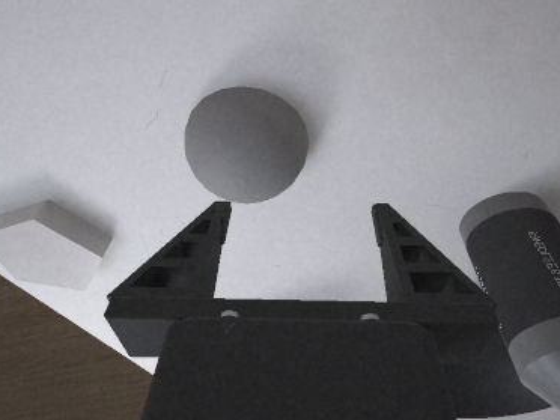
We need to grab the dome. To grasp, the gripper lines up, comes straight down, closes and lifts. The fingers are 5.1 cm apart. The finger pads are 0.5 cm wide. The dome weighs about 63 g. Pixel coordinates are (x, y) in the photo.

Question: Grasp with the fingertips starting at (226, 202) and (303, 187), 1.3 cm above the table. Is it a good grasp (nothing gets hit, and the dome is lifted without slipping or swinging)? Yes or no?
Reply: No
